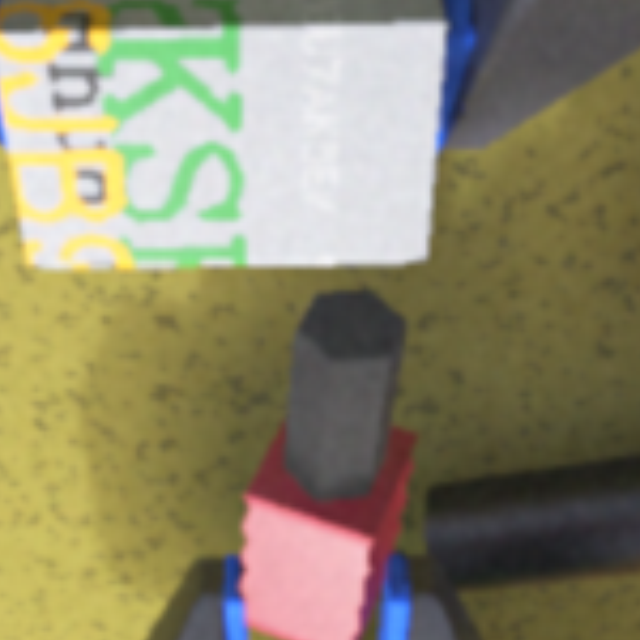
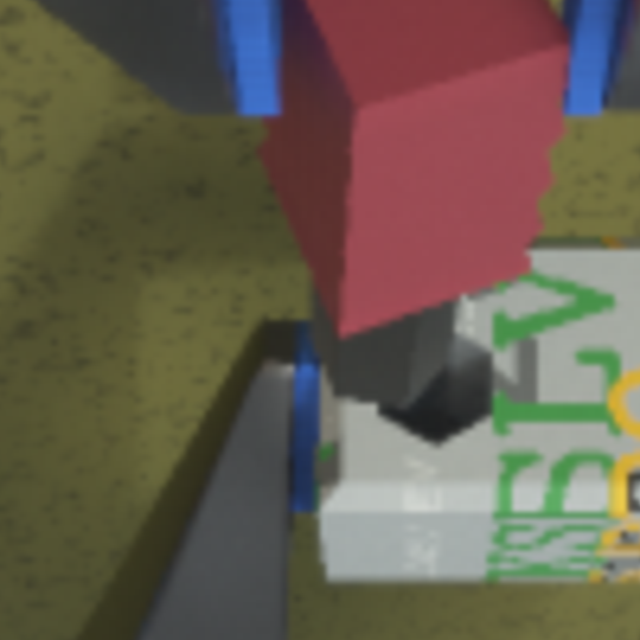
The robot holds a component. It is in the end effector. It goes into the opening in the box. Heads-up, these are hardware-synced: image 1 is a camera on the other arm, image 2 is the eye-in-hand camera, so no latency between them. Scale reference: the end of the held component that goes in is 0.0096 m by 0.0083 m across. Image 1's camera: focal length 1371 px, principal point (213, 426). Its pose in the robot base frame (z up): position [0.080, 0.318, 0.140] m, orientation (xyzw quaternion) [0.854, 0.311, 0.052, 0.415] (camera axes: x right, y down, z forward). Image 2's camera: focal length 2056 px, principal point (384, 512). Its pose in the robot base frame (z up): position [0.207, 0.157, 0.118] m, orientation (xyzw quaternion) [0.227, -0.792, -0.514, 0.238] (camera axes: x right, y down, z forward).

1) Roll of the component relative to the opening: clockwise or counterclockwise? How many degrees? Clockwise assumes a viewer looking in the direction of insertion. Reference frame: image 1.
22 degrees counterclockwise
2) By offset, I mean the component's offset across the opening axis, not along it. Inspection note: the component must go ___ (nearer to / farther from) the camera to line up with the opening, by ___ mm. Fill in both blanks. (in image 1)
Farther from, 2 mm
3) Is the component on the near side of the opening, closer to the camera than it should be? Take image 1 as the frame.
Yes
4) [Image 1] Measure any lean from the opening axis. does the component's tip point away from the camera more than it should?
no
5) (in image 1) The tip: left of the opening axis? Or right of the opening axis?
right
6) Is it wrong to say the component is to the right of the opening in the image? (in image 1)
No
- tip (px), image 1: (352, 323)
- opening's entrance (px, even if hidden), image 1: (303, 203)
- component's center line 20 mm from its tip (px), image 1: (332, 474)
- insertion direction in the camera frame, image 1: [-0.04, -0.72, -0.69]
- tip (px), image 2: (379, 352)
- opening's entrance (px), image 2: (435, 383)
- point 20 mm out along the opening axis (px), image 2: (440, 273)
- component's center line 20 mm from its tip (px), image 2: (395, 197)
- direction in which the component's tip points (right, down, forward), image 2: [-0.05, 0.38, 0.92]
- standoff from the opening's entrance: 11 mm
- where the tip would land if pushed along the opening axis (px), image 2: (380, 405)
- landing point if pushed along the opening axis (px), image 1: (356, 216)
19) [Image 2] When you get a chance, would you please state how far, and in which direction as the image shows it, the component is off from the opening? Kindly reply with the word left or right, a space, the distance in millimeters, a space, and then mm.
left 4 mm
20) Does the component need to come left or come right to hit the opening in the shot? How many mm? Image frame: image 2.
Right, 4 mm
